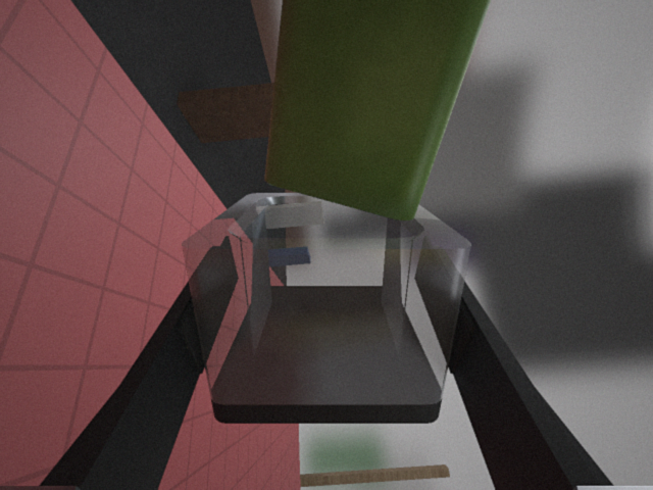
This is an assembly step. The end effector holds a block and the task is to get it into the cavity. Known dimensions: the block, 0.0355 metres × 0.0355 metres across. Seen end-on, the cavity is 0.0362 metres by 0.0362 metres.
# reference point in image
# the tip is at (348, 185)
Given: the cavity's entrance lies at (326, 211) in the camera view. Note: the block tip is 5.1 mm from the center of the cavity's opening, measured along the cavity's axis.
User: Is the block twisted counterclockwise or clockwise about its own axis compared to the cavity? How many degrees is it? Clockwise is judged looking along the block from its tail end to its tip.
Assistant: Clockwise, 15 deg

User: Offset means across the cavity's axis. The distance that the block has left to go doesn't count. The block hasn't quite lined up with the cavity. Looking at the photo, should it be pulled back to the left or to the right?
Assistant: It should be pulled back to the left.

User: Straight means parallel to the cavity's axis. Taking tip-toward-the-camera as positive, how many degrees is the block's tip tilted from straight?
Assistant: -5 degrees

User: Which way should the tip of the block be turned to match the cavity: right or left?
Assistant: Right

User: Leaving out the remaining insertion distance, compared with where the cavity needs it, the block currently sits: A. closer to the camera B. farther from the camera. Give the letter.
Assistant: B

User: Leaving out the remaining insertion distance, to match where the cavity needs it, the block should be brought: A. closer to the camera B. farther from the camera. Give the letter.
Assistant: A

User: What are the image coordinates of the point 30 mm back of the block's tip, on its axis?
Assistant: (378, 55)

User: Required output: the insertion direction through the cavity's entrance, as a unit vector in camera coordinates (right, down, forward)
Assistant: [0.00, 0.94, 0.35]

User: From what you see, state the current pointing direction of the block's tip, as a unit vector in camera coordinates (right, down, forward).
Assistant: [-0.19, 0.88, 0.44]

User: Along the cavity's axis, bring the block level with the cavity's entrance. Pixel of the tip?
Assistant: (347, 204)
